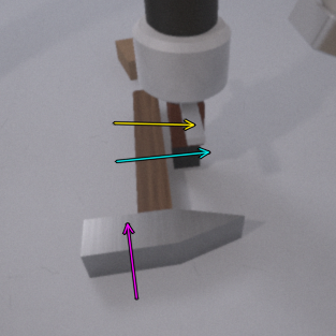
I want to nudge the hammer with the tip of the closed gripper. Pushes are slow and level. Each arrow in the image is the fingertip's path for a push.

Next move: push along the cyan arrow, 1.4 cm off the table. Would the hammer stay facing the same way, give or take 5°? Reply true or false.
false
